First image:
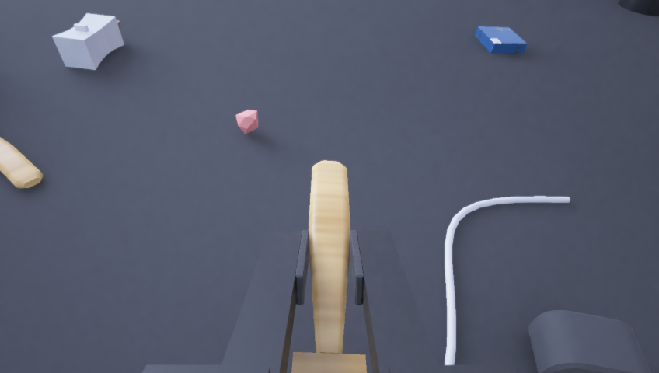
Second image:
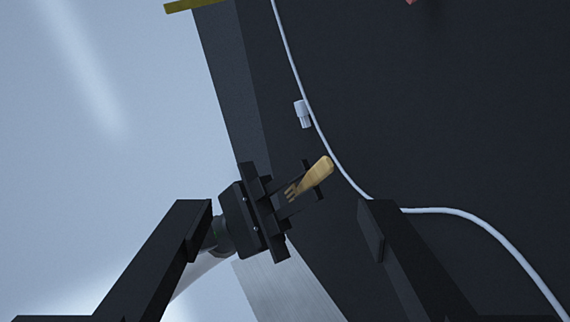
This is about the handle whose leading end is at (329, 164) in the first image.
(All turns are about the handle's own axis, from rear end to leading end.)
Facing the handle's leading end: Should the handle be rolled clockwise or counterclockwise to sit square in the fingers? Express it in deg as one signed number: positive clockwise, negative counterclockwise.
+4
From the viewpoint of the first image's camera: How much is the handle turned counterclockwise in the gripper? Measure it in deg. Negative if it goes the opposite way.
-4
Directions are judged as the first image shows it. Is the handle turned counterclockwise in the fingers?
No
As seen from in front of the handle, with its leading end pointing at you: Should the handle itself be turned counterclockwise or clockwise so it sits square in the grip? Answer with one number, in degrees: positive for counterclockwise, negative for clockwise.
-4
